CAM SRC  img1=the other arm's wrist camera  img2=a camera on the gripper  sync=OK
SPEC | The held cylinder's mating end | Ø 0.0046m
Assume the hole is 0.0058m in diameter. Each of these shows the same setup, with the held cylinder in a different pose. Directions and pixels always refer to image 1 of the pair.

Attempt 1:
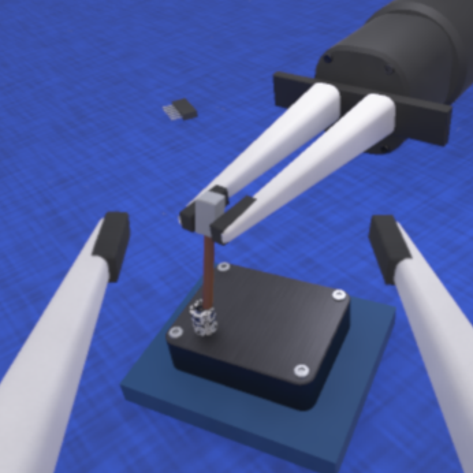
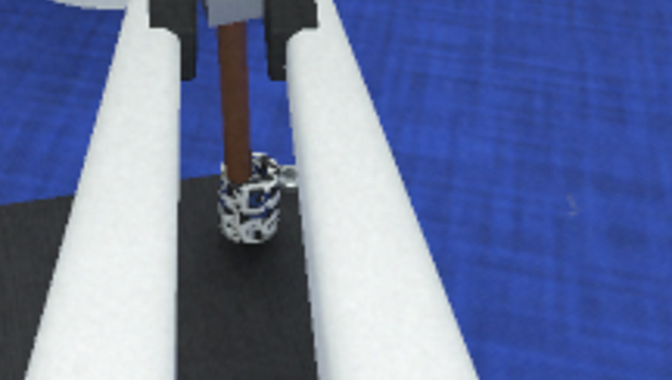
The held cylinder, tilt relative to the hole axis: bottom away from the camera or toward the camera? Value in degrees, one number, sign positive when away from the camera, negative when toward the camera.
-3.4
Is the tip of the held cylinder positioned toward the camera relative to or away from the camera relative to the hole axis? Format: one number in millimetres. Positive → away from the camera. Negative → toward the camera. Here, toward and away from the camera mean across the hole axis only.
-0.6
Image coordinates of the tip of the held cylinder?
(207,306)
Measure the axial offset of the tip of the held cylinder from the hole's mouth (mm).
0.5 mm

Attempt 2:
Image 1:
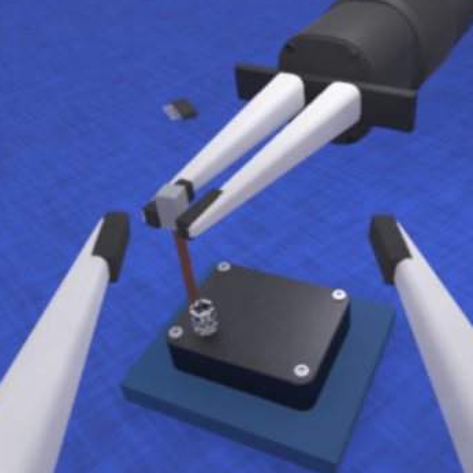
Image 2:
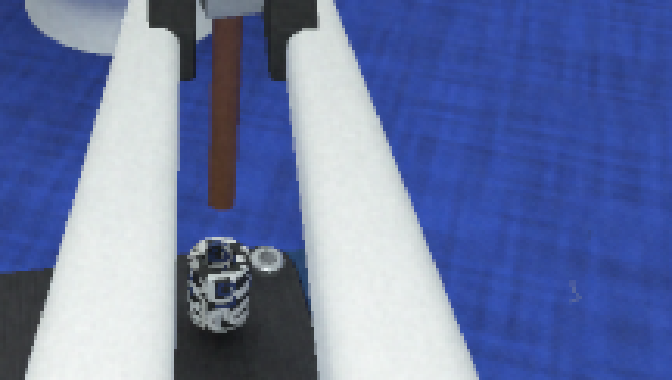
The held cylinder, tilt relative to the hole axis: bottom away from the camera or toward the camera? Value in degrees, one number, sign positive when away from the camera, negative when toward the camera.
0.0
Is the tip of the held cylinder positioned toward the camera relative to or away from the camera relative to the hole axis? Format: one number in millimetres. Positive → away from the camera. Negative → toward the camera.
-2.2
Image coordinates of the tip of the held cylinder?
(193,297)
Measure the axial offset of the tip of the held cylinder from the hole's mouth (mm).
9.3 mm

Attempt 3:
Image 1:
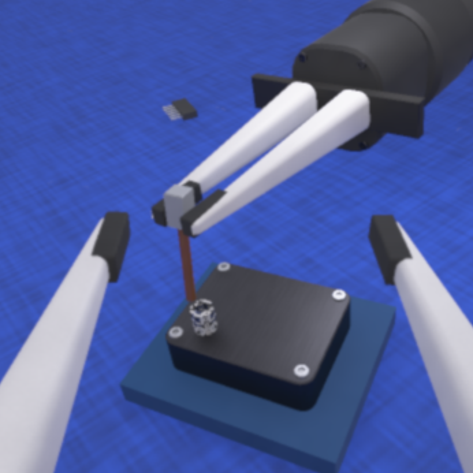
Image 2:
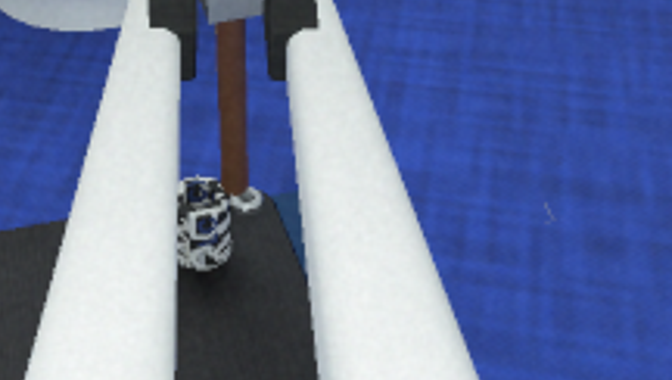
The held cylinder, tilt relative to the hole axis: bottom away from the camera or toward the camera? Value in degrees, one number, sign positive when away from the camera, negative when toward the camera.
-3.6
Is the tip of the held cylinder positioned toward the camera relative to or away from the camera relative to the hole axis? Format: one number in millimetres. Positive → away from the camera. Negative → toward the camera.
5.0
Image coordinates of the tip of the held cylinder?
(191,298)
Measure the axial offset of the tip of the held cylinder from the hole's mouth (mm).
2.0 mm

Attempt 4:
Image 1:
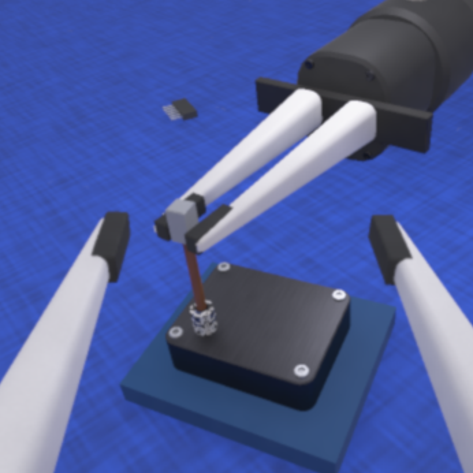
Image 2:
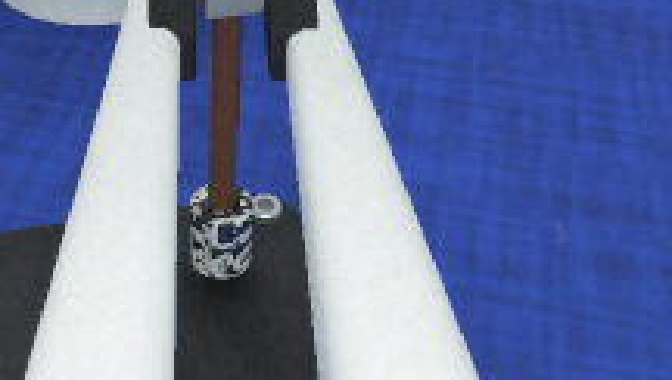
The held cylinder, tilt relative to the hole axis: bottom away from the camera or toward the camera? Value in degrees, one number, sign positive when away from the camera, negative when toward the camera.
0.0
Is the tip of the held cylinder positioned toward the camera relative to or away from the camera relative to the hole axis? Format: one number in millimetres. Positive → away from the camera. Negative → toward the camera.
0.0
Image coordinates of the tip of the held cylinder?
(201,307)
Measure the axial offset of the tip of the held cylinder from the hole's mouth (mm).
0.1 mm
